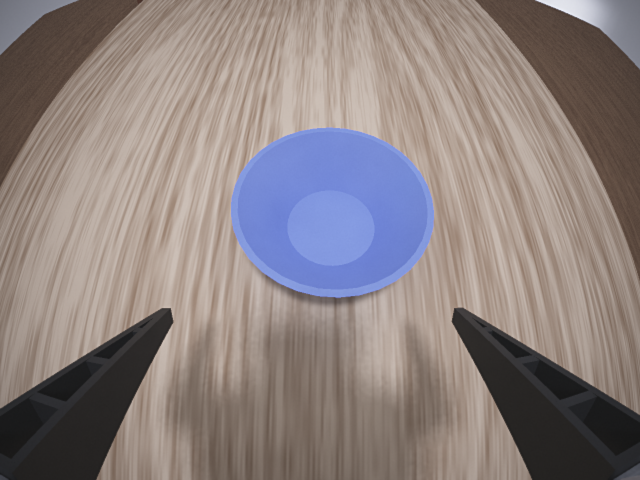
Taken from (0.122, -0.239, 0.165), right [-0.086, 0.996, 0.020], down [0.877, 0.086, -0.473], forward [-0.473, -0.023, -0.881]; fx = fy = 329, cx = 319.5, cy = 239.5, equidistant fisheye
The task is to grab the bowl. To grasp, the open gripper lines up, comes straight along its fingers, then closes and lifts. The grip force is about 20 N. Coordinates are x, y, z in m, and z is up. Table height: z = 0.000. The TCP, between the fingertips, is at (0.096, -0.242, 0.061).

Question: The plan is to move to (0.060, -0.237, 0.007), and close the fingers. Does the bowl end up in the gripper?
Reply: No.

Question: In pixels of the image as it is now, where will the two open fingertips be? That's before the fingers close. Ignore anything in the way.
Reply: (235, 278) and (417, 277)

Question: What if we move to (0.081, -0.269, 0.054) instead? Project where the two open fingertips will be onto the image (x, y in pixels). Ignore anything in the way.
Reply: (129, 273) and (372, 276)

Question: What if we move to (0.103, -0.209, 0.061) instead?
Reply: (261, 349) and (530, 333)
